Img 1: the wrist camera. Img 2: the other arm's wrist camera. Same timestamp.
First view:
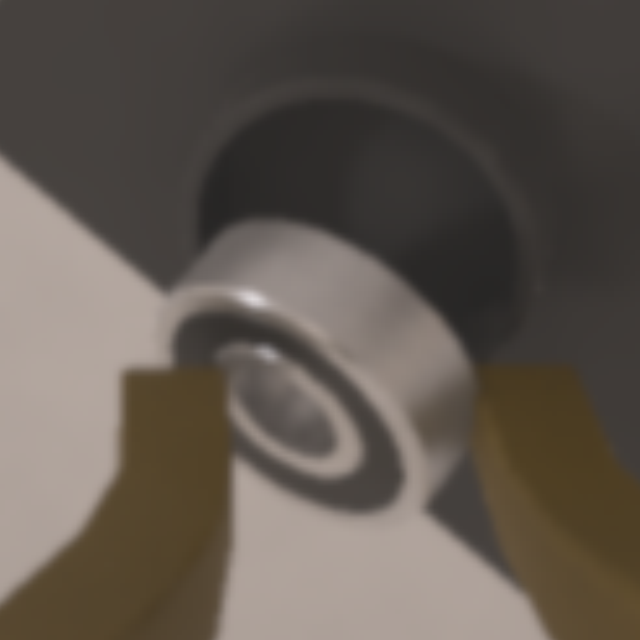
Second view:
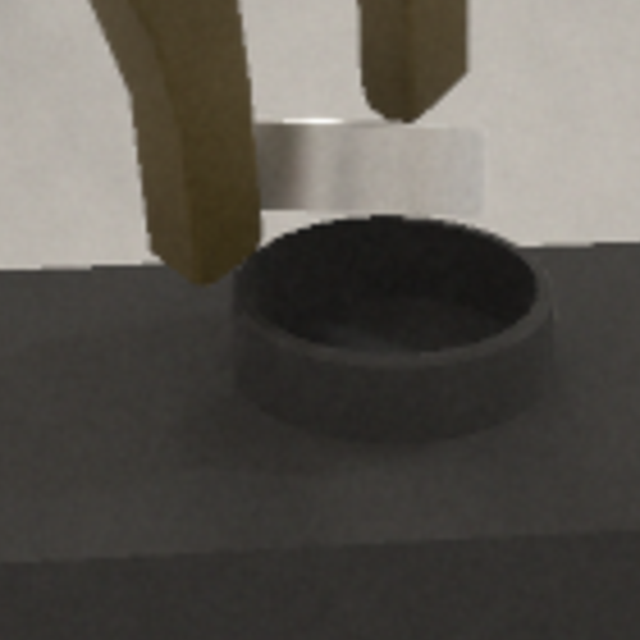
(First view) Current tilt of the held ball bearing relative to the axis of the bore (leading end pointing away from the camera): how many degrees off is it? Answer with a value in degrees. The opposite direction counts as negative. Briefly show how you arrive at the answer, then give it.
If it were straight, the held ball bearing would be seen about 37° from end-on
It's seen about 60° from end-on
Its rear end leans 60 - 37 = 23° farther from the camera, so its leading end points closer to the camera
Answer: -23
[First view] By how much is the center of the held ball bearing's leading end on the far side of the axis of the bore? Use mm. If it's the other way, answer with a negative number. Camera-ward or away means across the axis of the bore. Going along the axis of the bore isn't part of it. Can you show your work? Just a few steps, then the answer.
The first view: leading end at (341, 344), bore at (354, 244)
The second view: leading end at (343, 210), bore at (392, 284)
Let g be the gap along the axis, d the offset away from the first view's camera, and s the offset to the right in the first view
s ≈ 2.0 mm
In the first view it looks 5.9 mm out along the axis: 0.57 g + 0.82 d - 0.01 s = 5.9
In the second view it looks 5.3 mm out along the axis: 0.89 g + 0.42 d - 0.2 s = 5.3
Solving: g = 4.5 mm, d = 4.1 mm
Answer: 4.1
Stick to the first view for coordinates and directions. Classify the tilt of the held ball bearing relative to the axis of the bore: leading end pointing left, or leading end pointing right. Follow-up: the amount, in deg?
12 degrees right
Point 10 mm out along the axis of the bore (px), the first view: (312, 330)
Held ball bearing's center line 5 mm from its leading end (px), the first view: (297, 398)
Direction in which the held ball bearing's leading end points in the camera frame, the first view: [0.58, -0.67, 0.47]
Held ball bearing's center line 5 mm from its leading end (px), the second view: (346, 140)
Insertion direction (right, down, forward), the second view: [0.01, 0.90, 0.44]
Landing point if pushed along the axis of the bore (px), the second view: (343, 265)
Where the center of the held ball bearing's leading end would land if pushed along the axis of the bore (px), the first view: (359, 306)
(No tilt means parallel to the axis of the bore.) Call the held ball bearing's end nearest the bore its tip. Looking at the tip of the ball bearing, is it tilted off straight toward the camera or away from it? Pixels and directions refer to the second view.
Toward
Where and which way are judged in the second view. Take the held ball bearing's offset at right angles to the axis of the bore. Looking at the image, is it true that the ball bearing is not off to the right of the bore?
Yes
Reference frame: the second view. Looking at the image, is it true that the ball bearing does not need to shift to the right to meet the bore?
No
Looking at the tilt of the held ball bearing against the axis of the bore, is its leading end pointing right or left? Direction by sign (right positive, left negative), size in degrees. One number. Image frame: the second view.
-2
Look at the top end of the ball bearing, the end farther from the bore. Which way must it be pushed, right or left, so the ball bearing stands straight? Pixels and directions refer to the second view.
Left
